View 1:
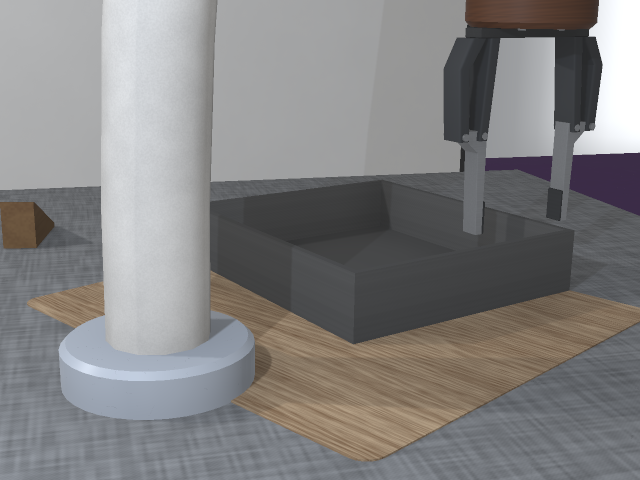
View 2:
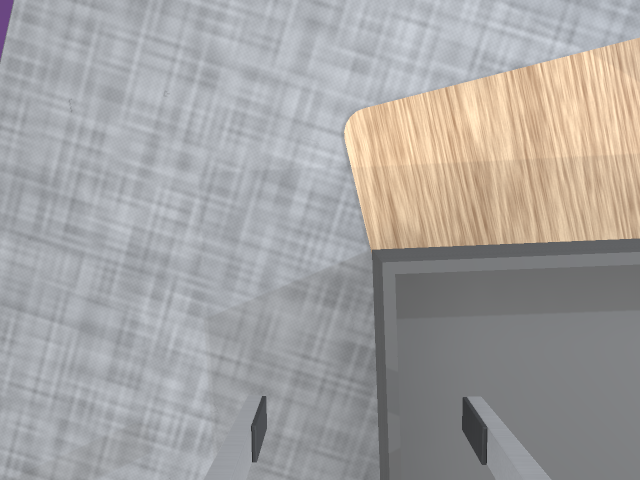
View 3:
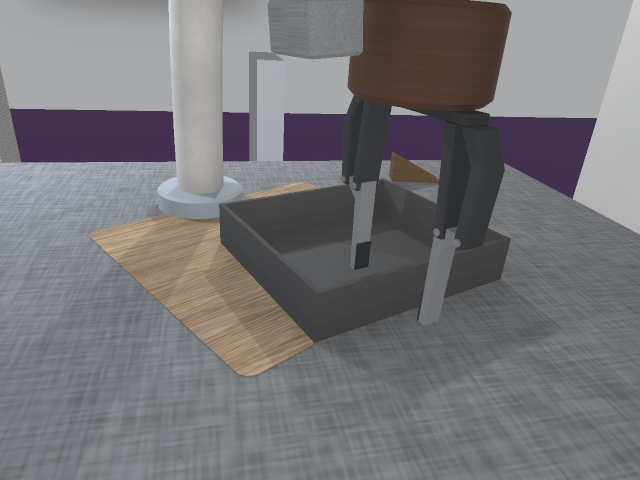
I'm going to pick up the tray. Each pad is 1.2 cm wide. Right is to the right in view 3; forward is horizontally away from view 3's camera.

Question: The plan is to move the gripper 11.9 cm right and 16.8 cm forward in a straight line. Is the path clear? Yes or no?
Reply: No
